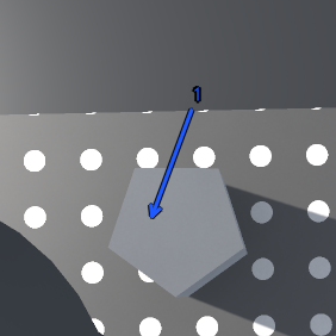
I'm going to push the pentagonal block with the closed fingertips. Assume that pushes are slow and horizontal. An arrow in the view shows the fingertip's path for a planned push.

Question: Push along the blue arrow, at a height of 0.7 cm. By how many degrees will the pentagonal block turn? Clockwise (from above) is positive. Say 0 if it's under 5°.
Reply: -32
